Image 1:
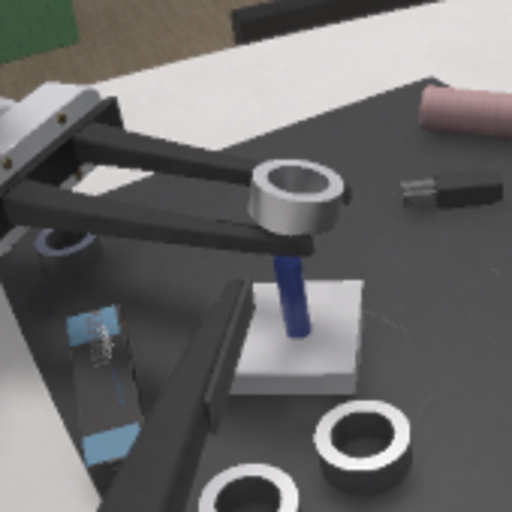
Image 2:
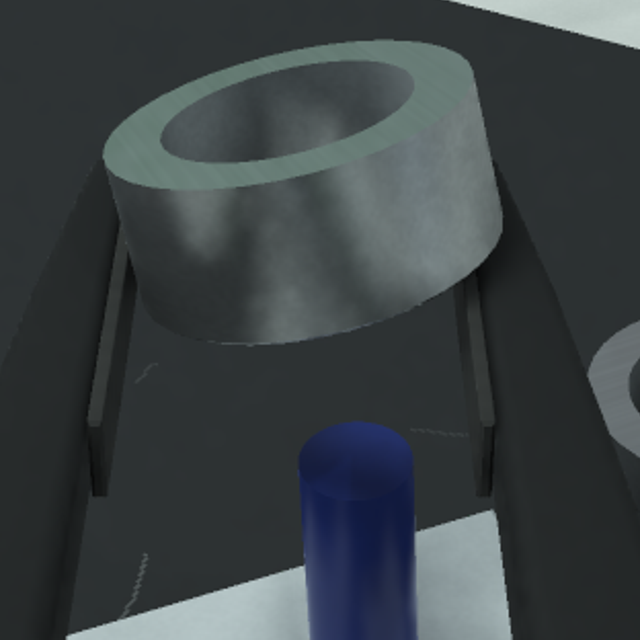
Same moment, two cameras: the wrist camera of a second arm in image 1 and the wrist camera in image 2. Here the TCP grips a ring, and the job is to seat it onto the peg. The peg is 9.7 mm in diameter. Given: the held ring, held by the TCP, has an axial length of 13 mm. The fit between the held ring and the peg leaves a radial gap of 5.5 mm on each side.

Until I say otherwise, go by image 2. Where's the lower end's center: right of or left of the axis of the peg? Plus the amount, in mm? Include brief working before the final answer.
Lower end at (322, 254), peg at (355, 460)
Gap along the axis ≈ 18.2 mm
Pushed straight on, it lands at (331, 429)
Its miss has a component of 22.9 px left
Scale that way ≈ 11.82 px/mm
Offset = 22.9 / 11.82 = 1.9 mm
Answer: Left, 1.9 mm
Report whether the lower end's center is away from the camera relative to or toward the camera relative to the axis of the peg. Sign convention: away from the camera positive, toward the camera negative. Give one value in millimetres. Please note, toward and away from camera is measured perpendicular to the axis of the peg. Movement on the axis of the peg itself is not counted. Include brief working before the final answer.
Image 2: lower end at (322, 254), peg at (355, 460)
Image 1: lower end at (293, 214), peg at (287, 260)
Let g be the gap along the axis, d the offset away from image 2's camera, and s the offset to the right in image 2
s ≈ -1.9 mm
In image 2 it looks 16.2 mm out along the axis: 0.75 g + 0.66 d + 0.01 s = 16.2
In image 1 it looks 14.6 mm out along the axis: 0.82 g - 0.3 d - 0.49 s = 14.6
Solving: g = 18.1 mm, d = 4.0 mm
Answer: 4.0
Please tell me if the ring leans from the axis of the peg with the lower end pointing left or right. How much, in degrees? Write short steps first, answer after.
Lower end at (322, 254)
10 mm back along its center line: (294, 141)
If it were straight, that would be at (316, 149)
The difference has a component of 21.5 px left
At about 12.67 px/mm, that's 21.5 / 12.67 = 1.7 mm
Its top leans asin(1.7 / 10) = 10° that way, so its lower end points right
Answer: Right, 10°
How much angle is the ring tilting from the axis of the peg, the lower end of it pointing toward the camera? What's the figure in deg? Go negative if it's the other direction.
11
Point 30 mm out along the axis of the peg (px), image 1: (275, 185)
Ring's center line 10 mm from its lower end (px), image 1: (297, 187)
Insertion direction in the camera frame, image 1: [0.03, 0.84, 0.54]
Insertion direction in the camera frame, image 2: [0.05, 0.89, 0.46]
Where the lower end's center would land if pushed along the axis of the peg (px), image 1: (299, 259)
